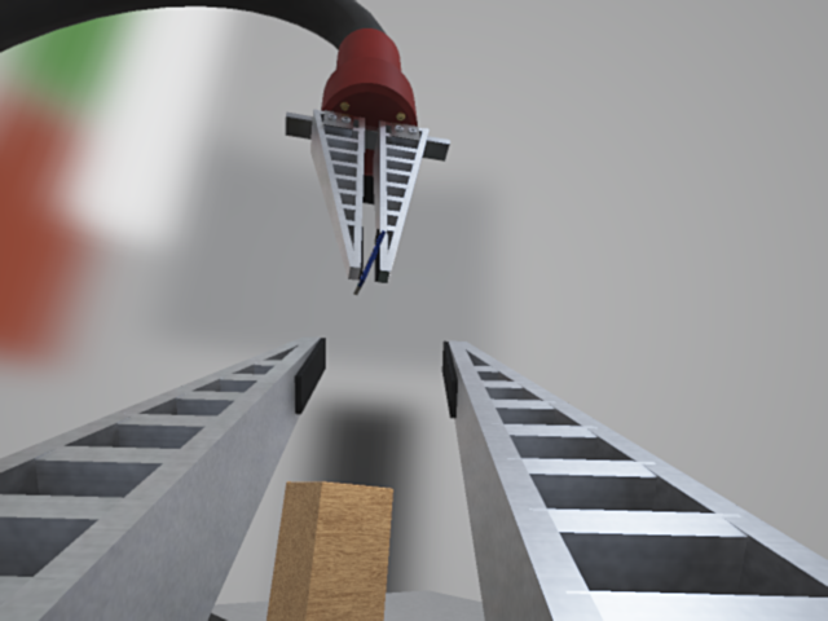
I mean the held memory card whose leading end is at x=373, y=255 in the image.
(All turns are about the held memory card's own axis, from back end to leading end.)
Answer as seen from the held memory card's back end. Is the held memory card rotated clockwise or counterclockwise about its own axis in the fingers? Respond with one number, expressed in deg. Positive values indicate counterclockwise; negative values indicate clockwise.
18
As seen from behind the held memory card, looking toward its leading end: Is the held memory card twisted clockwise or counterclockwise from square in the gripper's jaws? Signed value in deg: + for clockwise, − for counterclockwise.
-18
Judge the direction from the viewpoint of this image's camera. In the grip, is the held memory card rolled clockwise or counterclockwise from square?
Clockwise
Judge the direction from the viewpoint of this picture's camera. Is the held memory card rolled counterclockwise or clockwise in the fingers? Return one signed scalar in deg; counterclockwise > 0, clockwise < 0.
-18
